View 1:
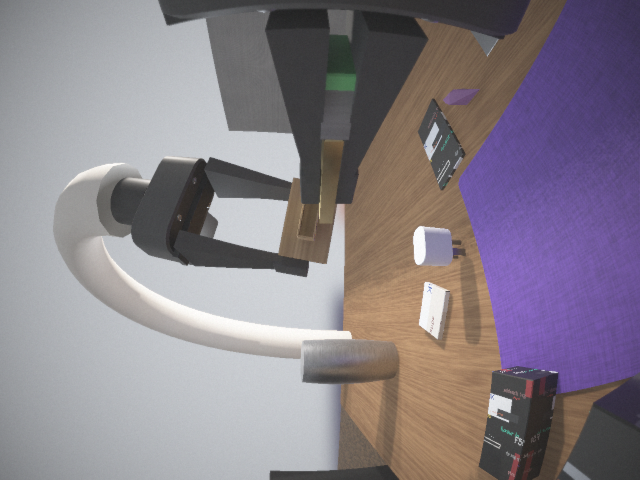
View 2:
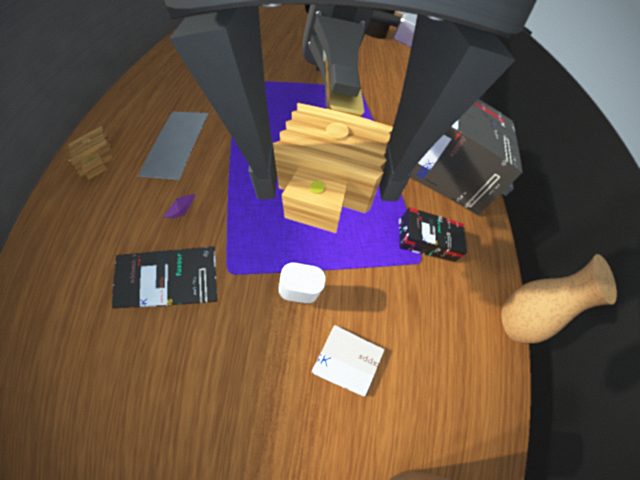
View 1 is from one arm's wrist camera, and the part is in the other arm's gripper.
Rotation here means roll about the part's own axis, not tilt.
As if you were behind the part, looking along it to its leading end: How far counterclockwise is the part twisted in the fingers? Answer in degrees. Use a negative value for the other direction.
0
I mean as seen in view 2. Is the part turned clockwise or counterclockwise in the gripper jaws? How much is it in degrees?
0°
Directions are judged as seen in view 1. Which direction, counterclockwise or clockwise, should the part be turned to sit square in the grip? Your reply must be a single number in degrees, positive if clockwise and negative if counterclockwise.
0
